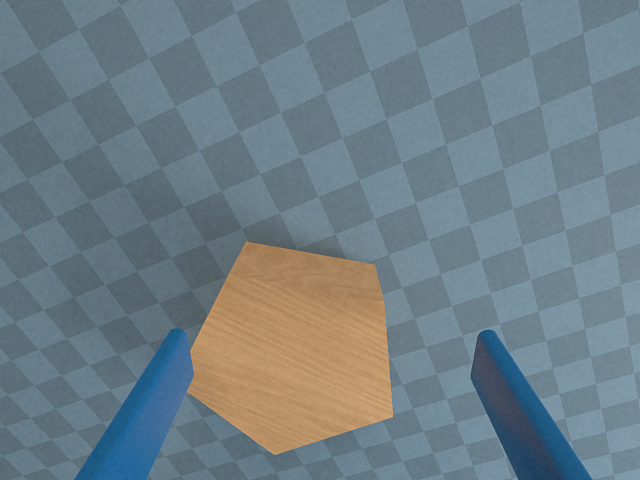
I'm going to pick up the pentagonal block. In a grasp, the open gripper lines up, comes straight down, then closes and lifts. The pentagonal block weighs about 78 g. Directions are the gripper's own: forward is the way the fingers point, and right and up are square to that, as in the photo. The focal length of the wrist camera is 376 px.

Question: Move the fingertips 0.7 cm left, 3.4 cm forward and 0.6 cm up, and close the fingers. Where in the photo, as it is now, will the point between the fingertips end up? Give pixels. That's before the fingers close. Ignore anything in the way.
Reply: (311, 282)

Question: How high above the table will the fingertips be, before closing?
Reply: 1.1 cm

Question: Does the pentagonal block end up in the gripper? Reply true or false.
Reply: true

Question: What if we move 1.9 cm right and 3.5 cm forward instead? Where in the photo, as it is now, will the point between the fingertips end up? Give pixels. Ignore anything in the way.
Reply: (379, 294)

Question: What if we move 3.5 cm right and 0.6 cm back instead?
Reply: (454, 368)

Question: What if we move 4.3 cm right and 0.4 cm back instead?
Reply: (479, 365)
